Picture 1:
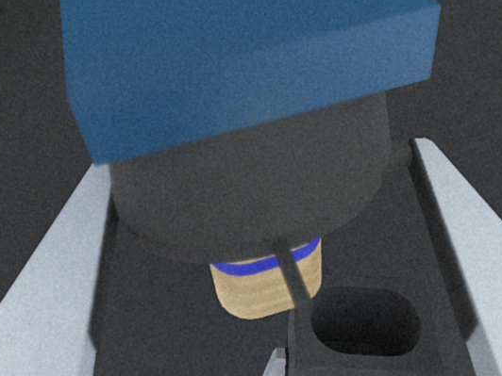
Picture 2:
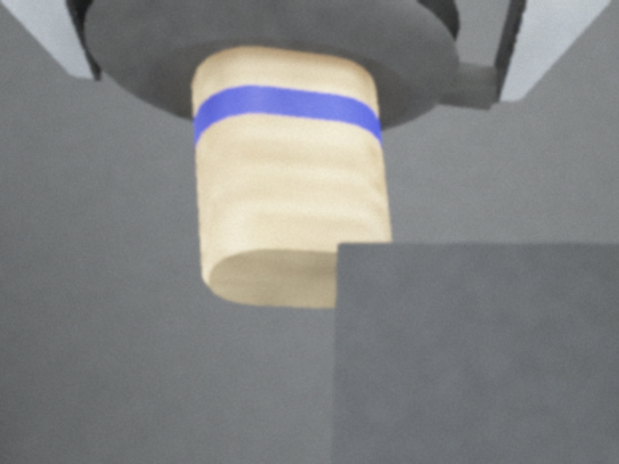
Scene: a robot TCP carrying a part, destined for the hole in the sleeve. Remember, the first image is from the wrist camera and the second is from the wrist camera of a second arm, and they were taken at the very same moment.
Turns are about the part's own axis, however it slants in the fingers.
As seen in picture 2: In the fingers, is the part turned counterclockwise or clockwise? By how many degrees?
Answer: Clockwise, 13°
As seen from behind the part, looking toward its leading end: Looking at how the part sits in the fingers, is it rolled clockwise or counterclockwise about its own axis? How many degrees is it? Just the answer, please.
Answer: Counterclockwise, 13°
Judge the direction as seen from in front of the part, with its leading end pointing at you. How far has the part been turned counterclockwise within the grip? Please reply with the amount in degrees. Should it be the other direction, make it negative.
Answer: -13
